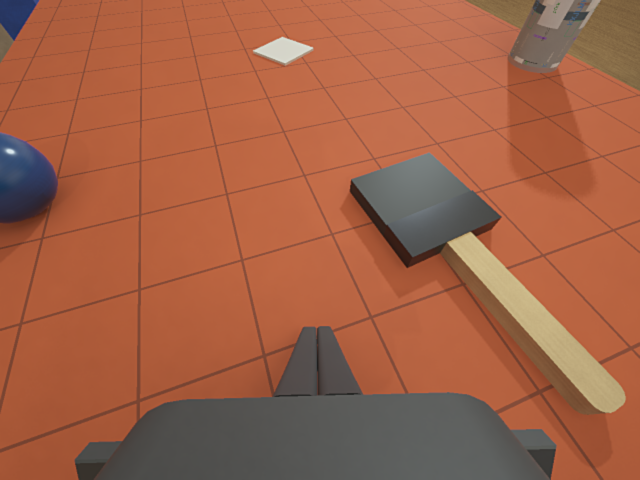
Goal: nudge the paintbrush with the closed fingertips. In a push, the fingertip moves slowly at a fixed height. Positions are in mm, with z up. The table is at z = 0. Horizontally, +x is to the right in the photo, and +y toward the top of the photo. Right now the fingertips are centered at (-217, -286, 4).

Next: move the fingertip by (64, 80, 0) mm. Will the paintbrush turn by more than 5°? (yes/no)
yes
